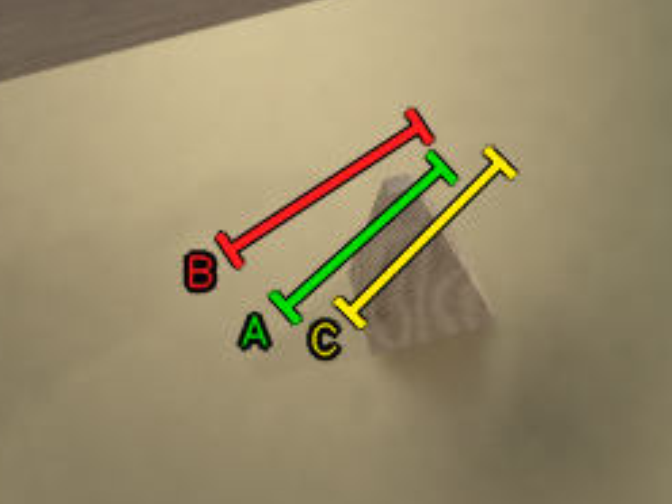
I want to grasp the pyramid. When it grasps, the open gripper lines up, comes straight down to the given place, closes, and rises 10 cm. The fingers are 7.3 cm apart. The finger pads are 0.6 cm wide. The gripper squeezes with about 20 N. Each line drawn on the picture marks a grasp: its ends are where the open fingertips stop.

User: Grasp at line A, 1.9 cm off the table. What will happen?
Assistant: It slips out as the fingers close.
